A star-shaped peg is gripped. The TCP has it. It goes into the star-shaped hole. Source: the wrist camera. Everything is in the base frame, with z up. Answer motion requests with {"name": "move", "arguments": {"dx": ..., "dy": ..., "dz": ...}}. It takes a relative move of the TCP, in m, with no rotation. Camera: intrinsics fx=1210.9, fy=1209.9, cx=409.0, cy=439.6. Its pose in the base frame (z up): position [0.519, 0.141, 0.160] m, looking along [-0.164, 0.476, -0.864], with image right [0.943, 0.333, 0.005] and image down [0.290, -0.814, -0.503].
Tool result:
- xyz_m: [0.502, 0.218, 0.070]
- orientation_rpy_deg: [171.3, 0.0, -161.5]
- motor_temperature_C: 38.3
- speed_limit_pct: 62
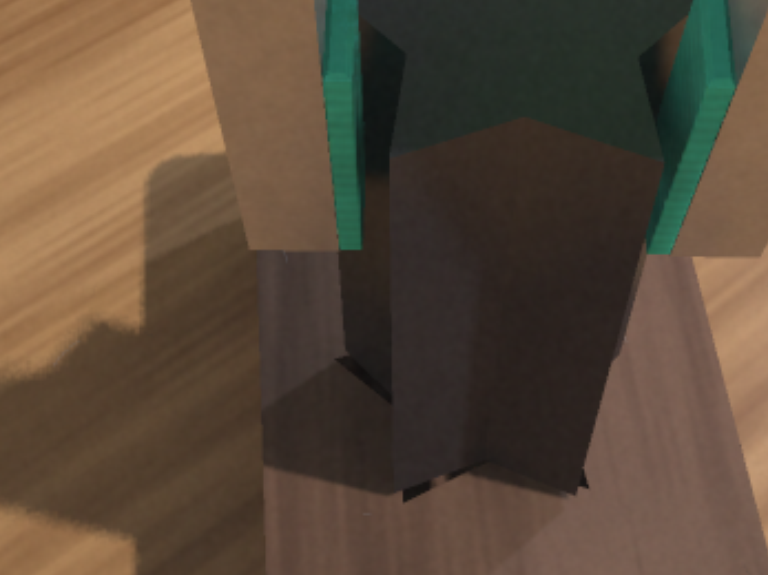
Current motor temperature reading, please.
38.3 C
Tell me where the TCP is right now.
[0.502, 0.218, 0.070]
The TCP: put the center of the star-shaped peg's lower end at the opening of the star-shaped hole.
{"name": "move", "arguments": {"dx": 0.000, "dy": 0.001, "dz": -0.001}}
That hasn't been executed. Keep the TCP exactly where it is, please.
{"name": "move", "arguments": {"dx": 0.000, "dy": 0.000, "dz": 0.000}}
